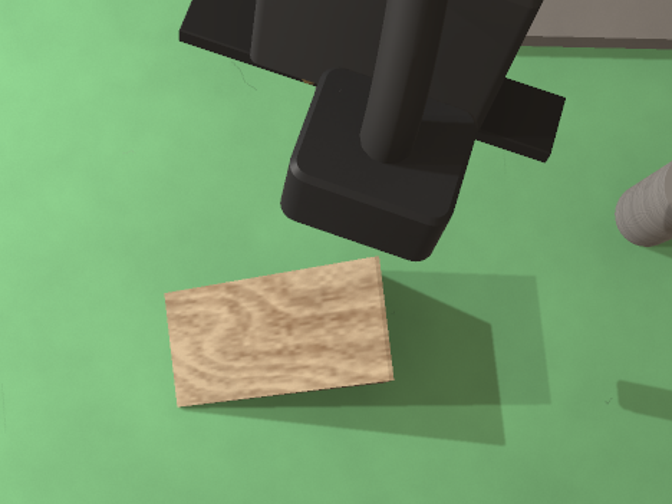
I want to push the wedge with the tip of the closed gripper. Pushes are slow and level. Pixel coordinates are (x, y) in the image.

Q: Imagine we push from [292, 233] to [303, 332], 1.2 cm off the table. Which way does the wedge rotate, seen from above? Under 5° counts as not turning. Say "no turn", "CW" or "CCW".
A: no turn

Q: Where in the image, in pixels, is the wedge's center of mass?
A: [305, 332]

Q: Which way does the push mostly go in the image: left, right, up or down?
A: down
